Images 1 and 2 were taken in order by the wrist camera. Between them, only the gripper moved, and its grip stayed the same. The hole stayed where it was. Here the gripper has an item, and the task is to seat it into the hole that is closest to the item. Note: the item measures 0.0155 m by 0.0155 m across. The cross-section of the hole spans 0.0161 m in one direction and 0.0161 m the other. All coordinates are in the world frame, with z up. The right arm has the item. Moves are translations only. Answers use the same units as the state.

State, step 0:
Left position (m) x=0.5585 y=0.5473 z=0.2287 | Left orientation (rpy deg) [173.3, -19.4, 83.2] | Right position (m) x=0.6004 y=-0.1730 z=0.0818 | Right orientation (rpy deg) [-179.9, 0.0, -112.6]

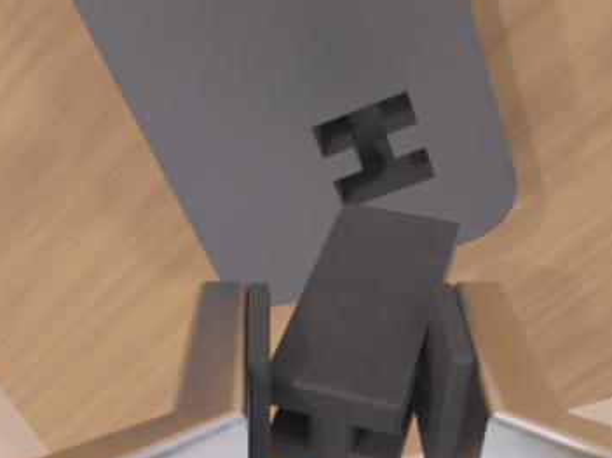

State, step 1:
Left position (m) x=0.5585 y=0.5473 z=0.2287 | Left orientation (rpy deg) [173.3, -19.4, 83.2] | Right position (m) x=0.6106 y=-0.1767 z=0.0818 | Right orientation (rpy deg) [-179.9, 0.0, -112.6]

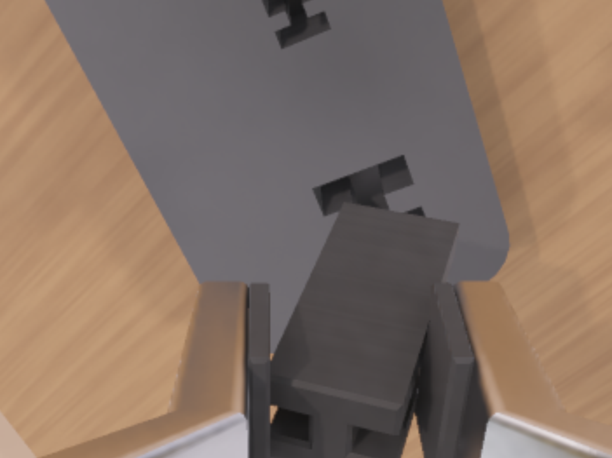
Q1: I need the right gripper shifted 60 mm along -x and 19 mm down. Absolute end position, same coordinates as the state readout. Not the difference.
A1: x=0.5506 y=-0.1767 z=0.0628

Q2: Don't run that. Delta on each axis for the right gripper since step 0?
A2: x=0.0102 y=-0.0037 z=0.0000
